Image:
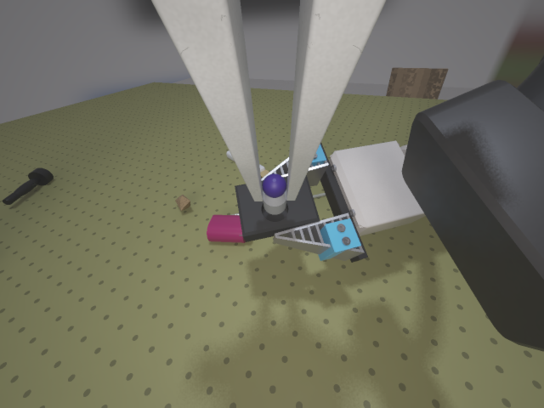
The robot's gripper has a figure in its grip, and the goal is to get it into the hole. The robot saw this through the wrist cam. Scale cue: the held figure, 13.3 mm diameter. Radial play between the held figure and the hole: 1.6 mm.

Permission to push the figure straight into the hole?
Yes. It's lined up and straight, so slide it straight in.
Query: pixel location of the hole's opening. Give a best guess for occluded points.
(274, 208)
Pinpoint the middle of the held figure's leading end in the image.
(274, 204)
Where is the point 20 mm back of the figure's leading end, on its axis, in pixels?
(274, 189)
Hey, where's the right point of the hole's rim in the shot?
(288, 208)
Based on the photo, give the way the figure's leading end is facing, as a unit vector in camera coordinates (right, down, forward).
[0.00, 0.39, 0.92]
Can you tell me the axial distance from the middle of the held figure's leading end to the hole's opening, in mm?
6 mm
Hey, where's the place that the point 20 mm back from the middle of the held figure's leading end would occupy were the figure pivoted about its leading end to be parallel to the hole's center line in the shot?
(274, 189)
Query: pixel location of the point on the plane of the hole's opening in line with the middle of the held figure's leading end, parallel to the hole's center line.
(274, 207)
